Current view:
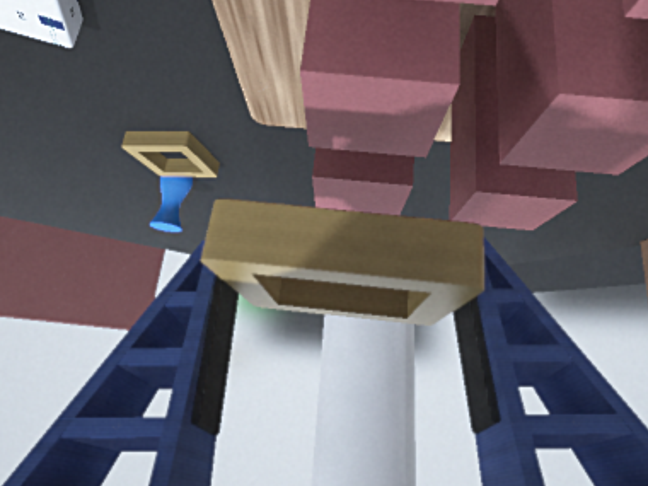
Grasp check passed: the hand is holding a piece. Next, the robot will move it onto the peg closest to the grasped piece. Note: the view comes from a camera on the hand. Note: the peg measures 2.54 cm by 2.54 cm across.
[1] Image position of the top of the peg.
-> [372, 120]

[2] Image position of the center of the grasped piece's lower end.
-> [346, 250]

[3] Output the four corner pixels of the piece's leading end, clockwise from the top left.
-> [211, 196], [487, 223], [432, 284], [261, 266]

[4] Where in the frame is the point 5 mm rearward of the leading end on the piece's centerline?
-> [343, 276]

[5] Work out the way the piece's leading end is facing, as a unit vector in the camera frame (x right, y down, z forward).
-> [0.11, -0.93, 0.35]

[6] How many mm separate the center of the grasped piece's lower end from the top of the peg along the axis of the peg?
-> 23.7 mm

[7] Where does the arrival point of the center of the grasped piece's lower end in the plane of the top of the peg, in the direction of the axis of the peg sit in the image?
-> [357, 136]

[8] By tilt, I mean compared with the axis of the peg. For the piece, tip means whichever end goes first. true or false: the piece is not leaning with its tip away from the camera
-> false

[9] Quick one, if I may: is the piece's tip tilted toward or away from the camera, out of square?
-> Away

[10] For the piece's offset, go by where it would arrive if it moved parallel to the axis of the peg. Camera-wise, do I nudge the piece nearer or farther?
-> nearer

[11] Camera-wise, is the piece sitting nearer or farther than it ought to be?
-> farther

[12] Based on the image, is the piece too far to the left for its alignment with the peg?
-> Yes

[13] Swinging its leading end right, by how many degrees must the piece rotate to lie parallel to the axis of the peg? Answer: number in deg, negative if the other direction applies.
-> -1.0

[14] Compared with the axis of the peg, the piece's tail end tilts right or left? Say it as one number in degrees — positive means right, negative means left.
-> -1.0
